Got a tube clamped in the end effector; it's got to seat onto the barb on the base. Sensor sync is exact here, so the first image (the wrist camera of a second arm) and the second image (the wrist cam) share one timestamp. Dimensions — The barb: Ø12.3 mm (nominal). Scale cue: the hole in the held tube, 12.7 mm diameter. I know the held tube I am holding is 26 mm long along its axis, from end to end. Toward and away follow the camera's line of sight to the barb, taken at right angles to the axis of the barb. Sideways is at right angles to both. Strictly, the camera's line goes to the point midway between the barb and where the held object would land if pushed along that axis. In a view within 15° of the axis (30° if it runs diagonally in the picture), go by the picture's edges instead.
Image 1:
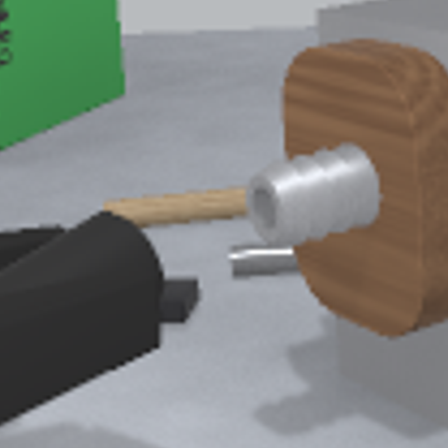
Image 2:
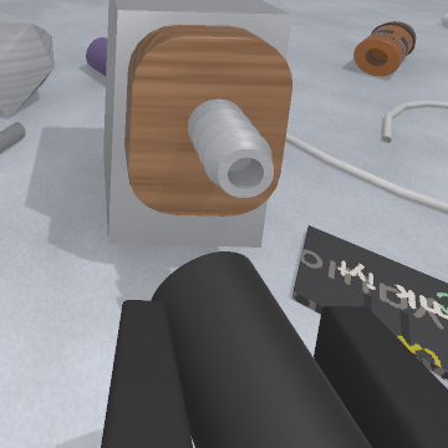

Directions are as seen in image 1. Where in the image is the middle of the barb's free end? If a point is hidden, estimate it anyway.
(264, 208)
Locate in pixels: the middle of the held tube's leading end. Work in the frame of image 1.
(125, 260)
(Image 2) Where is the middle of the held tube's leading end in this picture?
(201, 291)
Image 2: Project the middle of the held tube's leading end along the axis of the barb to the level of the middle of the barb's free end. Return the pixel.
(175, 204)
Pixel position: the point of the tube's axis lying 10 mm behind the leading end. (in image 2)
(247, 385)
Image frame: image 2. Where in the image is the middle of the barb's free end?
(245, 173)
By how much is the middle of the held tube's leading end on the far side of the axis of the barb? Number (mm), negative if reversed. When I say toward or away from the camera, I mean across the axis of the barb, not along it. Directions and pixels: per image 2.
+0.7
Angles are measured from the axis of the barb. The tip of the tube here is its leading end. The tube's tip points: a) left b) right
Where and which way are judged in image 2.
a
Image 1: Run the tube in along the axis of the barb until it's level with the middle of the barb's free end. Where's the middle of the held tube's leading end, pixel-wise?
(224, 234)
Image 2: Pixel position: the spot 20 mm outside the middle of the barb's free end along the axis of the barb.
(310, 279)
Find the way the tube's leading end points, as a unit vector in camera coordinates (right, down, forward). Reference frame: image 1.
[0.60, -0.35, 0.72]
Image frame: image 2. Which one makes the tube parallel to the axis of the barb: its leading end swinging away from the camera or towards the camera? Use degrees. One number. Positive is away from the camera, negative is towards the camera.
+16
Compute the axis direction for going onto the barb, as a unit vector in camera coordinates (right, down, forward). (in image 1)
[0.81, -0.16, 0.56]
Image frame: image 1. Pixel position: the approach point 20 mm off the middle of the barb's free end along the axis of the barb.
(137, 242)
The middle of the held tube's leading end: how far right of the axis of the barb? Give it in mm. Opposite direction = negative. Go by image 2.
-13.3
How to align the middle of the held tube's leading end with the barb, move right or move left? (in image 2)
right
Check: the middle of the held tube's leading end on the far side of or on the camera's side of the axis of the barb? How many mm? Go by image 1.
far side, 13.2 mm
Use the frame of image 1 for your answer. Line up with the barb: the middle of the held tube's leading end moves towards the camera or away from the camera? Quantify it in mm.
towards, 13.2 mm
